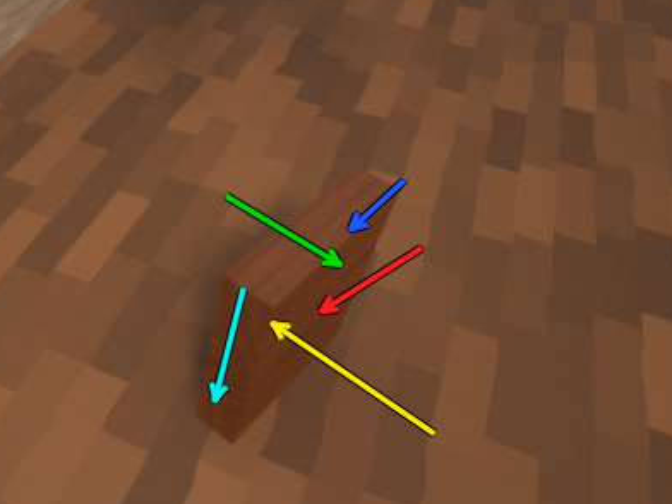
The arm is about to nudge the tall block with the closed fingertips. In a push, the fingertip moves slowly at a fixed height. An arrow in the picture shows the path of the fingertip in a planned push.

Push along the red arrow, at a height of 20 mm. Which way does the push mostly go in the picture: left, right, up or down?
left

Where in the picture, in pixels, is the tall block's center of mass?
(290, 311)

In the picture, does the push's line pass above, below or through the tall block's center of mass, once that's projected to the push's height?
Through it

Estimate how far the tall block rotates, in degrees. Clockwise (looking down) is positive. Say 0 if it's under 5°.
0
